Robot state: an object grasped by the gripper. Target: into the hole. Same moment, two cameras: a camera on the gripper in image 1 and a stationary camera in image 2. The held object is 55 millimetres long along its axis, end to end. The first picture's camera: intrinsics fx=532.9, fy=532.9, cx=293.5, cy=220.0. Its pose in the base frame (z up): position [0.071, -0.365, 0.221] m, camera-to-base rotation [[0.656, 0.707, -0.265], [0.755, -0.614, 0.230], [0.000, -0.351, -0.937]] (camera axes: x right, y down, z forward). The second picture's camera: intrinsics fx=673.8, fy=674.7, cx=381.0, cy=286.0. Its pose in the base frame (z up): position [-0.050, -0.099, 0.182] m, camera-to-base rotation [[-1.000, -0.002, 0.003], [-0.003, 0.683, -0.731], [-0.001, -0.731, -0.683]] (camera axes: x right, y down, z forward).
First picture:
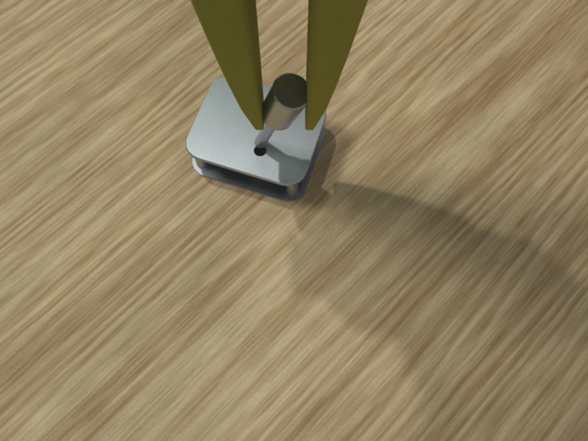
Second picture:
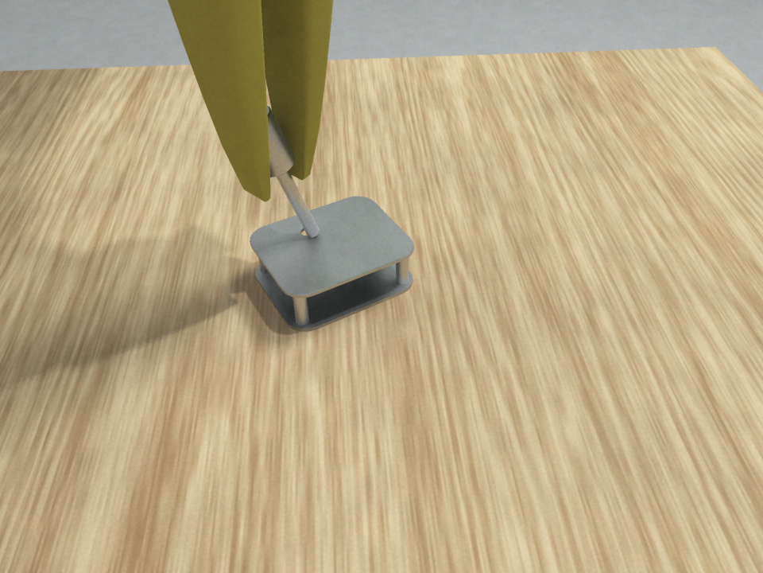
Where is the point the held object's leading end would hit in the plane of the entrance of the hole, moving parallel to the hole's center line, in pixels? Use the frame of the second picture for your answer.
[313, 234]
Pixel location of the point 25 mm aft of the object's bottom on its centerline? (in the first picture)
[272, 121]
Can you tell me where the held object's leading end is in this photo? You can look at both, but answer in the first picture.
[260, 142]
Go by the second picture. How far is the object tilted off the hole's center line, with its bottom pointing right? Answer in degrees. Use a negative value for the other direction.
17.7
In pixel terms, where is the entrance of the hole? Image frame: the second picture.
[307, 231]
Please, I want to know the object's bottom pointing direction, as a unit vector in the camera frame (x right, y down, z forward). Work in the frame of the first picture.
[-0.25, 0.17, 0.95]
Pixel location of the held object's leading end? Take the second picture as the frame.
[313, 232]
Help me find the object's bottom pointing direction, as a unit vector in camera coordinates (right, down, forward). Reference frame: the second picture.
[0.30, 0.64, 0.71]
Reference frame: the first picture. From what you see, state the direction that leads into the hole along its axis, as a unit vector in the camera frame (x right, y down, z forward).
[0.00, 0.35, 0.94]
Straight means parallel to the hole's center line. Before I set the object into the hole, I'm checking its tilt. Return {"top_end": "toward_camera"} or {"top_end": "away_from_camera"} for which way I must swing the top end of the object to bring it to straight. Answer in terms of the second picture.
{"top_end": "away_from_camera"}
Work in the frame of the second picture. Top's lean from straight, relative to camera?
2.2° toward the camera.
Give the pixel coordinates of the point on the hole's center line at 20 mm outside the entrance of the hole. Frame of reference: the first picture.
[257, 126]
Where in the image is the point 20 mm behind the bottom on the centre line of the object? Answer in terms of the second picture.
[293, 194]
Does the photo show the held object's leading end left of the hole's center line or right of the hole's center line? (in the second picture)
right
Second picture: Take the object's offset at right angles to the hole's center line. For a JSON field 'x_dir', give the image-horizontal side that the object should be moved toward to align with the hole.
left
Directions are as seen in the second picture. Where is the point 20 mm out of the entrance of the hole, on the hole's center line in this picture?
[303, 188]
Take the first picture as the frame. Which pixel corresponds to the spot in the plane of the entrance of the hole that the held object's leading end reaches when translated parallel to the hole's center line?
[260, 143]
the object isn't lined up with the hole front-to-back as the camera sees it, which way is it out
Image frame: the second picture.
forward, toward the camera
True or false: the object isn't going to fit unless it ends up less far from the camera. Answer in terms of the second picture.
False
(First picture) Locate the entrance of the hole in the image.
[260, 150]
